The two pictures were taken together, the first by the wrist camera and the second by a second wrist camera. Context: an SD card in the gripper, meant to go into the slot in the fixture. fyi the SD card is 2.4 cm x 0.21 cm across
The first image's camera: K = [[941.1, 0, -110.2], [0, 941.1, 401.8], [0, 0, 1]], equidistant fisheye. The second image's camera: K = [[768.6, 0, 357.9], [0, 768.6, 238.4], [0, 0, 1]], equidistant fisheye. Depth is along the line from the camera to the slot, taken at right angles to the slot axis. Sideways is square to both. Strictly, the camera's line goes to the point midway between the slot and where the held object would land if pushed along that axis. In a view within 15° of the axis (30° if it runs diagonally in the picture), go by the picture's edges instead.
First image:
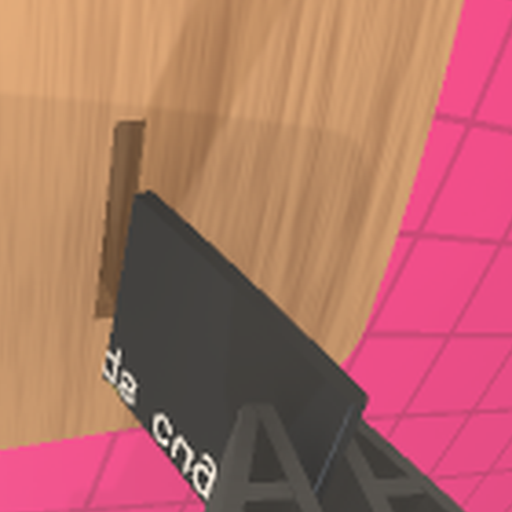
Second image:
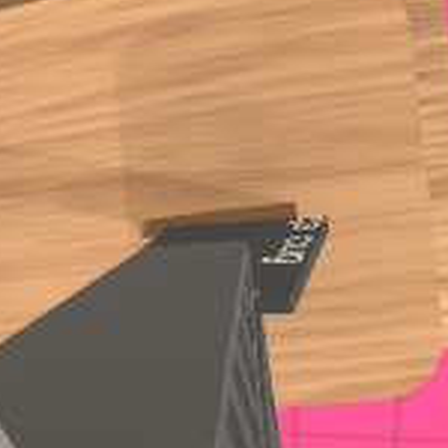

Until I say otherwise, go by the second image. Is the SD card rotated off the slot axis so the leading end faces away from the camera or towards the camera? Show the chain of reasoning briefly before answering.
Leading end at [247, 227]
10 mm back along its center line: [230, 247]
If it were straight, that would be at [235, 262]
The difference has a component of 11.4 px towards the camera
At about 6.33 px/mm, that's 11.4 / 6.33 = 1.8 mm
Its tail end leans asin(1.8 / 10) = 10° that way, so its leading end points away from the camera
Final answer: Away
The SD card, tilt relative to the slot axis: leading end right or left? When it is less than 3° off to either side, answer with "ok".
Right
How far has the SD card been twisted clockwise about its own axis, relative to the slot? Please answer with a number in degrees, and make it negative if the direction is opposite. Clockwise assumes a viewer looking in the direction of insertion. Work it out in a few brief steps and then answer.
Across its leading end, its midline runs from [169, 232] to [328, 223]
Matched to the slot, that would run from [170, 235] to [328, 219]
So it's rolled about 3° clockwise
Final answer: 3
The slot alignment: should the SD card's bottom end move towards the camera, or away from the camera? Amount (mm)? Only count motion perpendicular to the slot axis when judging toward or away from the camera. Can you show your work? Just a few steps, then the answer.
The second image: leading end at [247, 227], slot at [215, 220]
The first image: leading end at [125, 288], slot at [118, 226]
Let g be the gap along the axis, d the offset away from the second image's camera, and s the offset to the right in the second image
s ≈ 4.7 mm
In the second image it looks -0.9 mm out along the axis: 0.5 g + 0.86 d - 0.03 s = -0.9
In the first image it looks 5.9 mm out along the axis: 0.66 g - 0.66 d + 0.36 s = 5.9
Solving: g = 3.5 mm, d = -2.9 mm
Final answer: Away, 2.9 mm
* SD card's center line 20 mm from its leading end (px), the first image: [238, 412]
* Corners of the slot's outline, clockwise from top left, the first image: [114, 121], [146, 119], [120, 316], [93, 320]
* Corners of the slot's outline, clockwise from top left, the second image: [136, 220], [295, 202], [298, 221], [141, 239]
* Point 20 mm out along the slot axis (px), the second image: [185, 293]
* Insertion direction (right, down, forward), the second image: [0.03, -0.48, 0.87]
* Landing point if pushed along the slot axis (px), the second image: [250, 216]
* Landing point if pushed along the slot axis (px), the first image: [114, 268]
